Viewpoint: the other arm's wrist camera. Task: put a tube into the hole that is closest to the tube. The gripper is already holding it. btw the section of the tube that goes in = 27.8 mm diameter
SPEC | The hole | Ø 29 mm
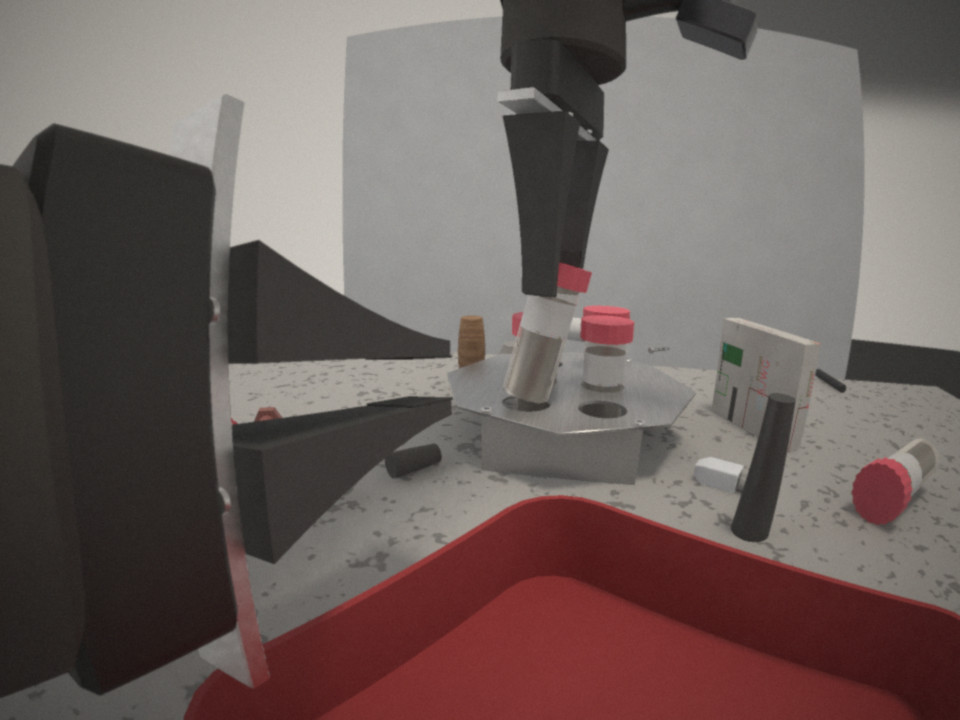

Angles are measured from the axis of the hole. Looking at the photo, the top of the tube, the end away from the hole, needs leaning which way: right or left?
left
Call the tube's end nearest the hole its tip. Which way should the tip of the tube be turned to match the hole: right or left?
Right
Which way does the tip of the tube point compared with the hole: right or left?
Left
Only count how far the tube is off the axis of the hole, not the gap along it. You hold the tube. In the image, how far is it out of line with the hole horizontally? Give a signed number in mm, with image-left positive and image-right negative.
+1.0 mm
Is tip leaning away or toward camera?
toward
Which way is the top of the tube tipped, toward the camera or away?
away
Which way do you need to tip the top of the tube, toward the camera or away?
toward
